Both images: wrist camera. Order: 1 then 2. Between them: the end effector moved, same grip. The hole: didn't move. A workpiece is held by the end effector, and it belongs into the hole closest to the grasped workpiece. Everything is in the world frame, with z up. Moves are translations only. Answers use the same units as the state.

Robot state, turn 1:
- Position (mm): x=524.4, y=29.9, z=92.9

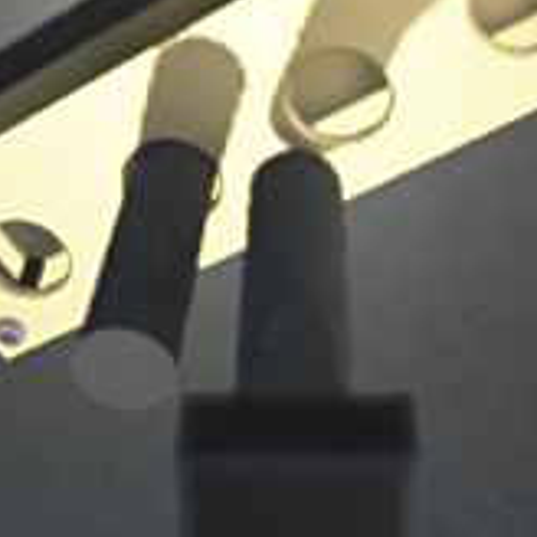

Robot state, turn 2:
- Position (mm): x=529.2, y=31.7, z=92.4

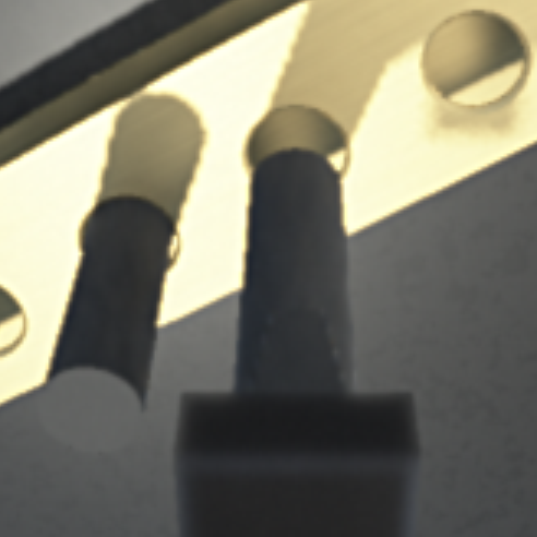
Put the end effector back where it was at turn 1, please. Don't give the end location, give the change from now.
x=-4.8, y=-1.8, z=0.5
